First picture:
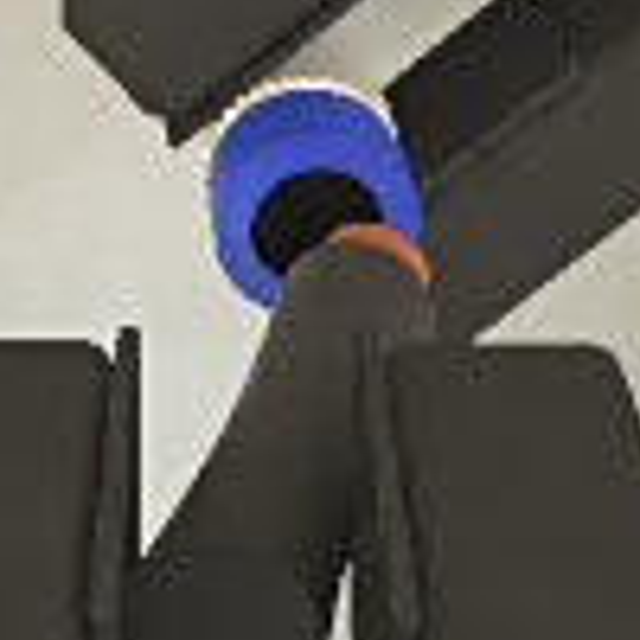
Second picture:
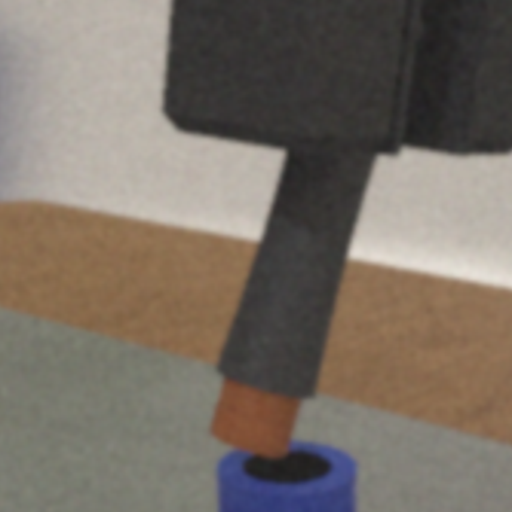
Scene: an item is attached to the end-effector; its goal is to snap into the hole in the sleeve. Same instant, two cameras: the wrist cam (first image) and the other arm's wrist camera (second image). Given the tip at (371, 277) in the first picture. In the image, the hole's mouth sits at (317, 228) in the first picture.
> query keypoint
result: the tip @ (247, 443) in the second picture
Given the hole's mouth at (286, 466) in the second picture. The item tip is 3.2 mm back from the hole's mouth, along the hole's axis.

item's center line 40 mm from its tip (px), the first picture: (251, 561)
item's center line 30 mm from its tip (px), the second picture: (325, 175)
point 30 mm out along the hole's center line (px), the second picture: (284, 194)
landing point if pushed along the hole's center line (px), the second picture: (248, 470)
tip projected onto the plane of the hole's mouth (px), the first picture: (365, 256)
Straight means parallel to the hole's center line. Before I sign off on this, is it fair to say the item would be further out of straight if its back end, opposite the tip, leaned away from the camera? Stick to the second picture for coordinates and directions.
Yes
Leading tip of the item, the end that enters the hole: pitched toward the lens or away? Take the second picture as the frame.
Toward the lens
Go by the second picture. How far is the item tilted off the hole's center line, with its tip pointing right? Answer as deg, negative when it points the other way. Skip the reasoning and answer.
-17
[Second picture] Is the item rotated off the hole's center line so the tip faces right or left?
left
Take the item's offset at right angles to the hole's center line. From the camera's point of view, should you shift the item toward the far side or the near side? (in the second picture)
The far side
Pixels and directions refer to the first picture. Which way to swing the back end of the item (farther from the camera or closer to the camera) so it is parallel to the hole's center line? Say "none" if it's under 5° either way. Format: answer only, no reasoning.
farther
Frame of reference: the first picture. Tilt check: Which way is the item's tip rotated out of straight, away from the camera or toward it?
The tip is rotated 11° away from the camera.
